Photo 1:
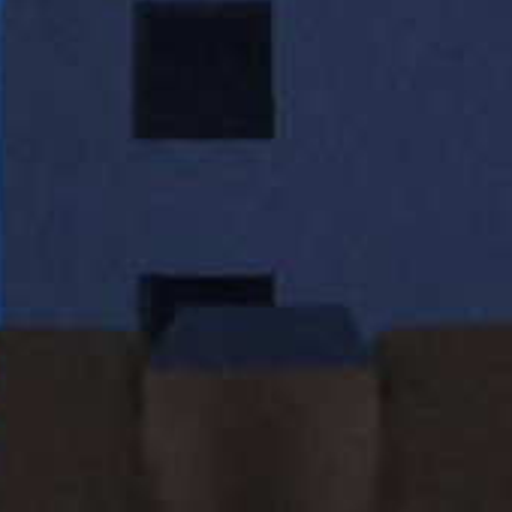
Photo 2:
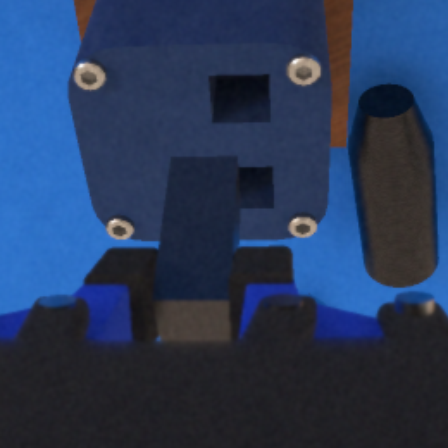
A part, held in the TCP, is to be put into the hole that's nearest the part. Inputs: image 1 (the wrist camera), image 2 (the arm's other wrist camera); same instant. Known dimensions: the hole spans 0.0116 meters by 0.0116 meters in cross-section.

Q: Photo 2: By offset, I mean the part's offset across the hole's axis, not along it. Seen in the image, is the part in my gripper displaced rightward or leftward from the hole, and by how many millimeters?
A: Leftward, 5 mm

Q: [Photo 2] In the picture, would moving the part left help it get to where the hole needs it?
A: No

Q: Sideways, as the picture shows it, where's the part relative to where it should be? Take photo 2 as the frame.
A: Too far left
